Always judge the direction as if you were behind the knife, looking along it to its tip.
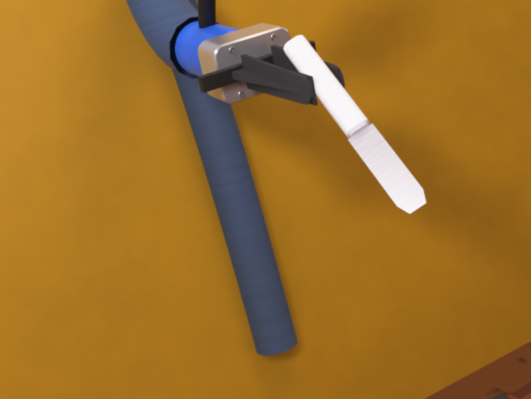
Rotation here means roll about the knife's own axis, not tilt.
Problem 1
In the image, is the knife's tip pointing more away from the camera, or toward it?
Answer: toward
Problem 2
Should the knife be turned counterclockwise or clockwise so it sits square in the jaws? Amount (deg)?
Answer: 26° counterclockwise
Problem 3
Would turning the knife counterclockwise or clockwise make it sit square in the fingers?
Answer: counterclockwise
